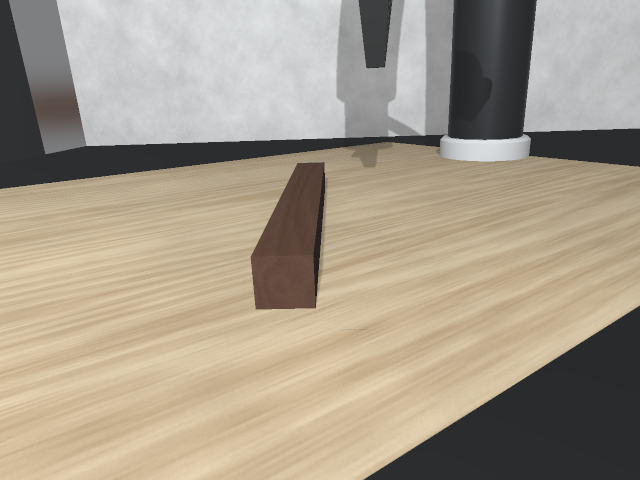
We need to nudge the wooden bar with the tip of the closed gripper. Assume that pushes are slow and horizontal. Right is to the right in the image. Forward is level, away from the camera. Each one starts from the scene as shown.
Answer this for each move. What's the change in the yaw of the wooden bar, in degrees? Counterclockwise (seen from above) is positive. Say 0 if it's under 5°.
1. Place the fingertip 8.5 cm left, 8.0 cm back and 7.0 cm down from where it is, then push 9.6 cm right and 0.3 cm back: 34
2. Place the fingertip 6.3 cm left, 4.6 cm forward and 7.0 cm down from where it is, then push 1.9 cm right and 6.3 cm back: -10
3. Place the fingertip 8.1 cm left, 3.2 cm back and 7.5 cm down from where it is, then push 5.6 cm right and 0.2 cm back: 19
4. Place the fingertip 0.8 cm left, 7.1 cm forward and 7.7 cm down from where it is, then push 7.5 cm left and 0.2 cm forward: 26
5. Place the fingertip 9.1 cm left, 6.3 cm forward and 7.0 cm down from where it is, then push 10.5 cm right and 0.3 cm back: -31
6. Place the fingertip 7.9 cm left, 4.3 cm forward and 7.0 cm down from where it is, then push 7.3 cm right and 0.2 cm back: -25
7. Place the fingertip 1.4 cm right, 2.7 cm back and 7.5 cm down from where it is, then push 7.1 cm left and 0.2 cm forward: -10
